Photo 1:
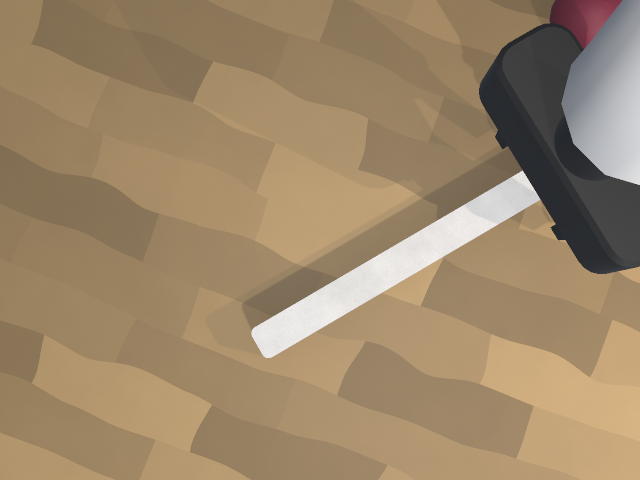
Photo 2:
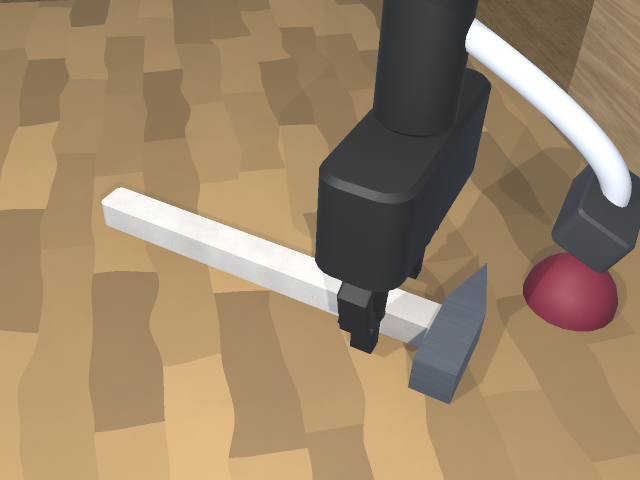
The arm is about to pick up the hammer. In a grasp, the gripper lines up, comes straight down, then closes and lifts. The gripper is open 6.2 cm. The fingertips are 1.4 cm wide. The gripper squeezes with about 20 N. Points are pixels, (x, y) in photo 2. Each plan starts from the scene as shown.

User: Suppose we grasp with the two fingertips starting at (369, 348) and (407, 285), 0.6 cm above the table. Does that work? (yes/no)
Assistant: yes

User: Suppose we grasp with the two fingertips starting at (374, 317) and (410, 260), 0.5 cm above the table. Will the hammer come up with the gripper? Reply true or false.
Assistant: false

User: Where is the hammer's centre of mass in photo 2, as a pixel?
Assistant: (423, 324)

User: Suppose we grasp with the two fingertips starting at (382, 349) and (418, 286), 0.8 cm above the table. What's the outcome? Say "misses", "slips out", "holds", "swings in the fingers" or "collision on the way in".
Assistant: holds

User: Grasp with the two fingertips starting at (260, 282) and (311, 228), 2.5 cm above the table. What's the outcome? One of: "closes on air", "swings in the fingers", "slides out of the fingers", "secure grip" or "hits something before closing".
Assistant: closes on air

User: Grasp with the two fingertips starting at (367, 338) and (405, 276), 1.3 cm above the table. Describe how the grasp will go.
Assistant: It's held firmly, and lifts cleanly.
